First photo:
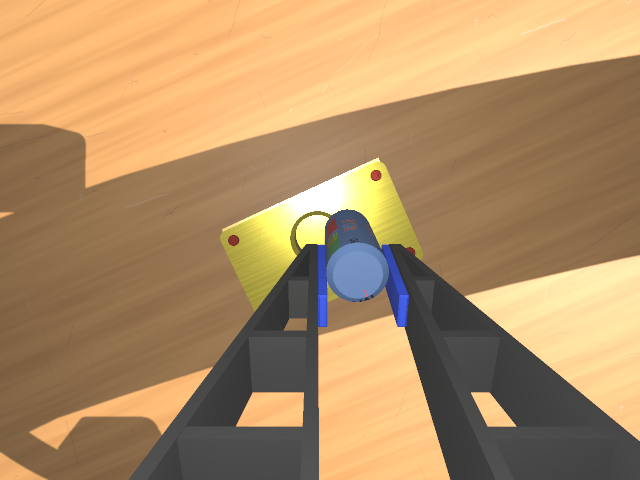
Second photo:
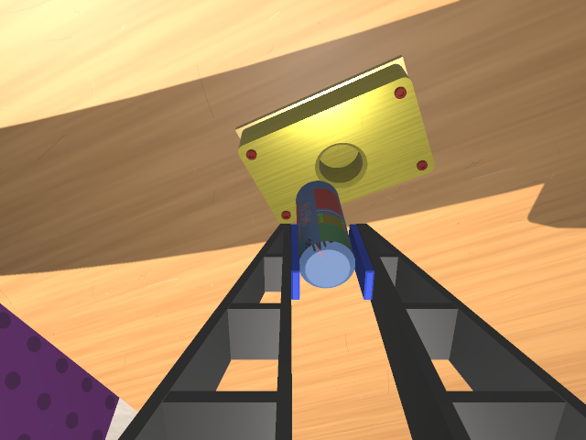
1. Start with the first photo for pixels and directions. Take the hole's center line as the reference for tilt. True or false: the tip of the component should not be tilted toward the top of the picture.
True
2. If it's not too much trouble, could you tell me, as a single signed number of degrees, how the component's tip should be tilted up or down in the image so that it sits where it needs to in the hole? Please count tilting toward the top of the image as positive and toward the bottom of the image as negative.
-9°
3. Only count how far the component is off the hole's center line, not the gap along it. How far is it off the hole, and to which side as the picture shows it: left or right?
12 mm to the right
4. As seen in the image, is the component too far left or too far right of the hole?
Too far right
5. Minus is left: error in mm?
12 mm
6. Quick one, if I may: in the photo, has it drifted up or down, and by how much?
Up, 5 mm
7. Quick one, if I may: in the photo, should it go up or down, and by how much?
Down, 5 mm
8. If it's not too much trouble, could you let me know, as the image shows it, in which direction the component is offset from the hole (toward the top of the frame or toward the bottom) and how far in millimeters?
Toward the top of the frame, 5 mm
